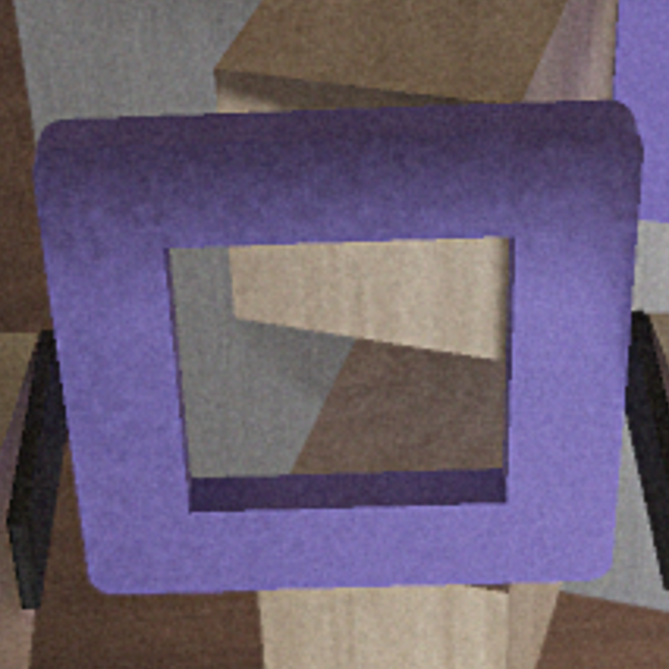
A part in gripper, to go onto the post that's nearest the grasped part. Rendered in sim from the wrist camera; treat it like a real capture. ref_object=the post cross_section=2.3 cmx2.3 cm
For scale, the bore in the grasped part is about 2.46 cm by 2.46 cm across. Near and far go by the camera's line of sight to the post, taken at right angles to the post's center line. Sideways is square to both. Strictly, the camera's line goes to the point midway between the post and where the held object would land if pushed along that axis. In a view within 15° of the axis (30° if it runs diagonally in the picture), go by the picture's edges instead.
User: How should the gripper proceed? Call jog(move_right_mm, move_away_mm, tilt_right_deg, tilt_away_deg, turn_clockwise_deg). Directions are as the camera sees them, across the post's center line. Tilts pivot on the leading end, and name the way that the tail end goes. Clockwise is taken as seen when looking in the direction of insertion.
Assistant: jog(-2.8, -6.6, -16, 9, 0)
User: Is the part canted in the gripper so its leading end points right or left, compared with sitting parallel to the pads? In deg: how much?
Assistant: 0°
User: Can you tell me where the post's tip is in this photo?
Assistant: (367, 219)
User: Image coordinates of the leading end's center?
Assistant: (342, 348)
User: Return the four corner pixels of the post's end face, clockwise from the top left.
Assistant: (213, 68), (519, 105), (513, 362), (235, 317)
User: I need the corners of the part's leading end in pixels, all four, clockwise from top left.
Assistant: (35, 117), (637, 96), (604, 544), (96, 559)
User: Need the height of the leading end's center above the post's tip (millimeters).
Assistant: 7.0 mm
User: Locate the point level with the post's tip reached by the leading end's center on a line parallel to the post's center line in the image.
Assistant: (369, 295)
